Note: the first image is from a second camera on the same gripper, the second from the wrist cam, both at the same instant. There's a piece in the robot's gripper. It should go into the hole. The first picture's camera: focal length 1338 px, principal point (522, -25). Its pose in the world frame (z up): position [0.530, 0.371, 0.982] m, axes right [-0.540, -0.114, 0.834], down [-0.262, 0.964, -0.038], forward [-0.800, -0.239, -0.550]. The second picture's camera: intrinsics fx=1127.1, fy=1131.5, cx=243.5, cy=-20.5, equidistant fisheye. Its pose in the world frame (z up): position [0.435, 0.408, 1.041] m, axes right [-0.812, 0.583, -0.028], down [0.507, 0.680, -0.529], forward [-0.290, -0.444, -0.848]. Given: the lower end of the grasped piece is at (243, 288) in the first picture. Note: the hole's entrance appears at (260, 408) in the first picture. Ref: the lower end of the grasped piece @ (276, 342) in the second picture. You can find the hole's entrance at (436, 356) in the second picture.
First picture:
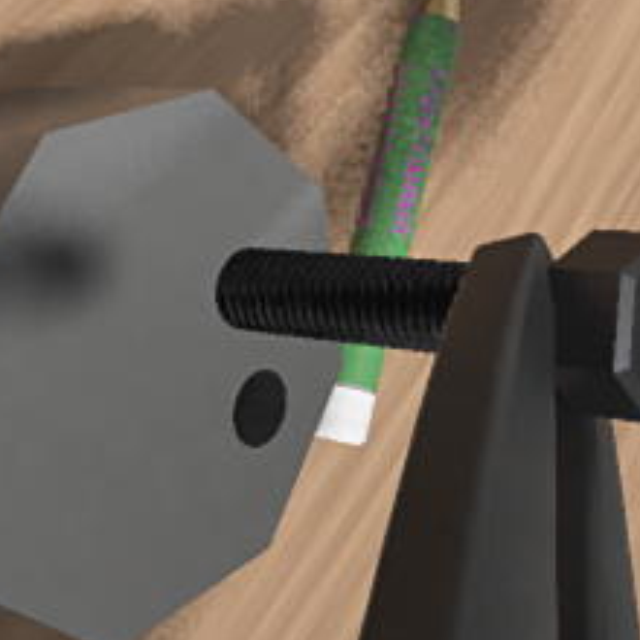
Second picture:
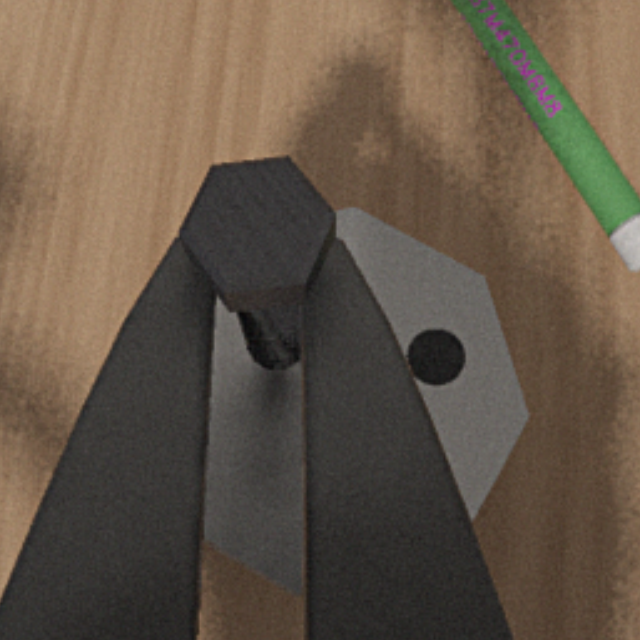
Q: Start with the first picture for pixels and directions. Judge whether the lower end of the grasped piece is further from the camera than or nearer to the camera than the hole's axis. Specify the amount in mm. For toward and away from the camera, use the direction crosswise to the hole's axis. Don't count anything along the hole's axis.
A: nearer, 23.6 mm

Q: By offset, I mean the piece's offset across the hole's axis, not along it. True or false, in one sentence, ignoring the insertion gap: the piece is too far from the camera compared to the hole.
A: False, it is not too far from the camera.

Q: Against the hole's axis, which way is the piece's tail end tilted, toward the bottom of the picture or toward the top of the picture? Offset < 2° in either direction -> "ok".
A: ok

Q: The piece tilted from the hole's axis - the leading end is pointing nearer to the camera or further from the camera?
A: further

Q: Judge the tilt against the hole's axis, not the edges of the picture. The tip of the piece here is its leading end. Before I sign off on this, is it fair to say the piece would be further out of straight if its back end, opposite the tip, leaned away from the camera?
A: No

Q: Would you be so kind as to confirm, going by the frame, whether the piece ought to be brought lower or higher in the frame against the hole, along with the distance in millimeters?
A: Lower, 14.2 mm

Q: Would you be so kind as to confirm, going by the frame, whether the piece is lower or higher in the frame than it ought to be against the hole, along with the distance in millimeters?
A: Higher, 14.2 mm
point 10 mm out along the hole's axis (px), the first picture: (315, 418)
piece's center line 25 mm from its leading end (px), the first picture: (403, 303)
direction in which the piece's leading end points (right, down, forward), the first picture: [-0.82, 0.07, 0.57]
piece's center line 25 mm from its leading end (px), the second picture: (269, 299)
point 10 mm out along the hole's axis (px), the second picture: (444, 343)
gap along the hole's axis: 15.3 mm
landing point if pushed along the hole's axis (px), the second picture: (276, 362)
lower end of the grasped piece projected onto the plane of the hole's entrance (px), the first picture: (157, 277)

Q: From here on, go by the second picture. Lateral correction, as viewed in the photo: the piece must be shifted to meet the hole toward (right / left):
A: Right

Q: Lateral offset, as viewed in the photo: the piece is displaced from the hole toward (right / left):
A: Left
